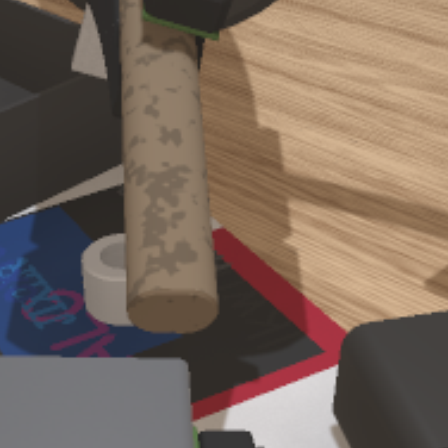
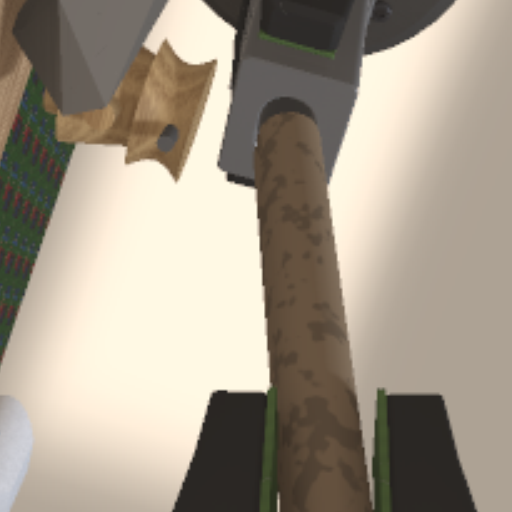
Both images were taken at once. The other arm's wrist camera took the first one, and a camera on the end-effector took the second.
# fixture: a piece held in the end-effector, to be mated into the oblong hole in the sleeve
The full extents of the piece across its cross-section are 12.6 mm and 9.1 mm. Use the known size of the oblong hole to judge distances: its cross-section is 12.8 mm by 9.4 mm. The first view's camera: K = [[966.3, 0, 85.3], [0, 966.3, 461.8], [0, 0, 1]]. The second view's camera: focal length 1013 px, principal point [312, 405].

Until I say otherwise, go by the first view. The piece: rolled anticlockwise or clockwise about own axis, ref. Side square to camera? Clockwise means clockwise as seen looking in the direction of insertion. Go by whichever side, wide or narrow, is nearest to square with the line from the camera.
Anticlockwise
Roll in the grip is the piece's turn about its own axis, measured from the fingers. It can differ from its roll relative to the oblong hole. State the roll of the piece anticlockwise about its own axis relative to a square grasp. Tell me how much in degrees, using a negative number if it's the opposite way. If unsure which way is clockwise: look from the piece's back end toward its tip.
-12
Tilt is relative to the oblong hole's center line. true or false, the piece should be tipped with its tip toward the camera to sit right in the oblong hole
true
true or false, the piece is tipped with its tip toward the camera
false
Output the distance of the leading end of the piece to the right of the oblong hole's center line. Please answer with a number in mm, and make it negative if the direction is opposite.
11
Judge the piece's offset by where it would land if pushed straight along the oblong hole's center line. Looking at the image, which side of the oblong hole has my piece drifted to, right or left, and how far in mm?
Right, 11 mm
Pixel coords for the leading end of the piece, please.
[172, 314]
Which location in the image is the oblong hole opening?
[88, 414]
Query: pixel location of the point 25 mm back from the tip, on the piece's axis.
[165, 184]
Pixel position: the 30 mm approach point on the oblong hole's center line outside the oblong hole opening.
[93, 267]
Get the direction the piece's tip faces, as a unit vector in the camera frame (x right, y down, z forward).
[0.00, 0.86, -0.51]
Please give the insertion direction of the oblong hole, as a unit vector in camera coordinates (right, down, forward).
[-0.02, 0.74, -0.67]
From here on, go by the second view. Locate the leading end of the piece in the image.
[286, 145]
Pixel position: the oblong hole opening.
[284, 131]
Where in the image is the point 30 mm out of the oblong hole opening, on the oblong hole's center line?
[261, 246]
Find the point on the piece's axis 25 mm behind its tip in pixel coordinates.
[298, 265]
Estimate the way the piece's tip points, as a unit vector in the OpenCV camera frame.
[-0.08, -0.79, 0.61]
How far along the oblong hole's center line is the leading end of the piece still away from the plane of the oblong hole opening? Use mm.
20 mm
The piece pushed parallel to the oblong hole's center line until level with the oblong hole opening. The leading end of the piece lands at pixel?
[300, 74]
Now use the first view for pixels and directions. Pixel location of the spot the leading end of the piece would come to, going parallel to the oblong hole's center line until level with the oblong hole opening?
[178, 416]
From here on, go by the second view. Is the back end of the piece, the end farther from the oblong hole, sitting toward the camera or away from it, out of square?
Away from it
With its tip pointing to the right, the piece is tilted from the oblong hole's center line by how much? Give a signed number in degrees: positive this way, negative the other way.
-11
